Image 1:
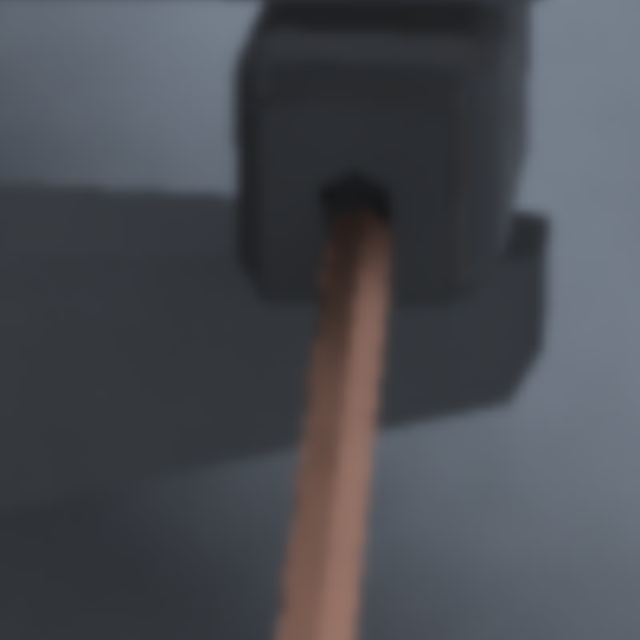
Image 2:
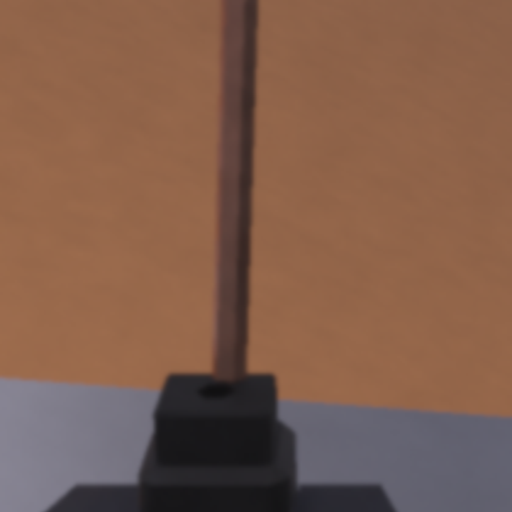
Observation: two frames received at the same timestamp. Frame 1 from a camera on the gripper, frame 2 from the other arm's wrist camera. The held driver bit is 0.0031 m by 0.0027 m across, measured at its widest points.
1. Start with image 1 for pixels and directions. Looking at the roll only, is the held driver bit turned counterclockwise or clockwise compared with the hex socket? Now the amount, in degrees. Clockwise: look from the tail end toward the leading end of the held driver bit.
clockwise, 11 degrees
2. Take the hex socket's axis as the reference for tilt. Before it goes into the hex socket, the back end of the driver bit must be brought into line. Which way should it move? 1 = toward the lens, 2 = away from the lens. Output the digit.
1
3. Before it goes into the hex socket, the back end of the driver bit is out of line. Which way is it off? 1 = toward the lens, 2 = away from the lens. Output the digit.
2
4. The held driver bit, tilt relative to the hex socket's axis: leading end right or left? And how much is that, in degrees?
left, 4 degrees
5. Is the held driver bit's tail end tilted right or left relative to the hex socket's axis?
right
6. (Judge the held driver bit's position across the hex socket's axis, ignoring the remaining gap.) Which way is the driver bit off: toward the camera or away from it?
Away from the camera, 1.0 mm.
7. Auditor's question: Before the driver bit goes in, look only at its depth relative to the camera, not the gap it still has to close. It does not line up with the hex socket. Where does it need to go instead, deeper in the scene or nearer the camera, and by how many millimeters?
Nearer the camera, 1.0 mm
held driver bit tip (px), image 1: [360, 238]
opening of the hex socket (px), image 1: [355, 206]
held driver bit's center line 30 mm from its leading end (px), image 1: [327, 535]
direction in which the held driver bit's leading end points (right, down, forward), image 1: [-0.04, -0.40, 0.92]
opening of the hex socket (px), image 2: [216, 391]
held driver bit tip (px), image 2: [229, 377]
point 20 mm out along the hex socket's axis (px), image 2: [206, 161]
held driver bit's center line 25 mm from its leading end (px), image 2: [237, 82]
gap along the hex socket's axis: 1.1 mm
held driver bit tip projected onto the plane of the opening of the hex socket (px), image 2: [229, 389]
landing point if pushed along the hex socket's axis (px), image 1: [362, 230]
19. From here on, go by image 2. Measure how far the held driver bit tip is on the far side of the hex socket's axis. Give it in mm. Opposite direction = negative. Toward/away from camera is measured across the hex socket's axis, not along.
+0.2
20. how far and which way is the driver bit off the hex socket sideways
1.1 mm right
